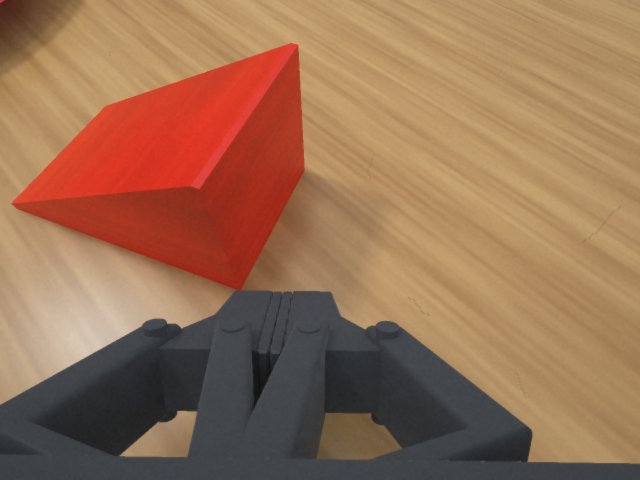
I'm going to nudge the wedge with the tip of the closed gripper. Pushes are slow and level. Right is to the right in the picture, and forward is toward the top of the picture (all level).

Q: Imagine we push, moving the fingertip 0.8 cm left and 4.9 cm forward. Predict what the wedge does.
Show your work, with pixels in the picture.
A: The push goes from [283, 316] to [265, 169].
In the picture, it goes mostly up.
The center of mass is at [182, 166]. Projected to the push's height, it's at [186, 176].
The push's line passes right of the center of mass.
Pushing up, right of the center of mass, turns it counterclockwise.
Answer: It slides, and turns counterclockwise by about 20° (seen from above).
